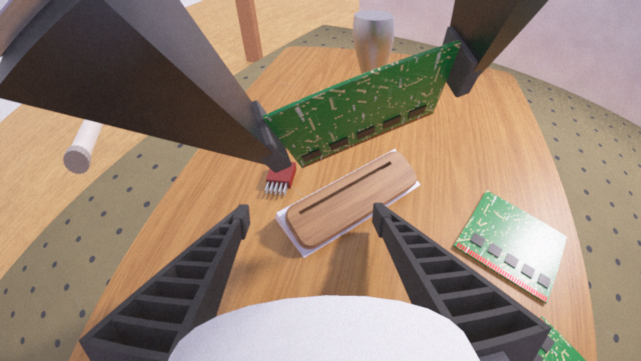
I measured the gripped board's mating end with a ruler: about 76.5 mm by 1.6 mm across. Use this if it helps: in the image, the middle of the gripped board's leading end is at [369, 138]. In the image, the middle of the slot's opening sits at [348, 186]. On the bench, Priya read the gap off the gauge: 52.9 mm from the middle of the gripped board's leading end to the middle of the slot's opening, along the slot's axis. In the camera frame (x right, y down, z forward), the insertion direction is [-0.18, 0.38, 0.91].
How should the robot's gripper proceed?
Tilt the gripped board's rear end 19° right and 9° toward the top of the picture, pivoting on its leading end. Twist it 11° counterclockwise, as seen from its rear end. Move the gripped board 3.4 mm right and 5.6 mm toward the bottom of the picture. Then slide it straight in.
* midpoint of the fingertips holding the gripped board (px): [368, 111]
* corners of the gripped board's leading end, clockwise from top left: [304, 164], [428, 112], [430, 115], [305, 167]
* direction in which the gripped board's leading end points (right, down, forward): [0.15, 0.23, 0.96]
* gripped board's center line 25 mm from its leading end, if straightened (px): [386, 112]
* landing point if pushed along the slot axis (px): [343, 178]
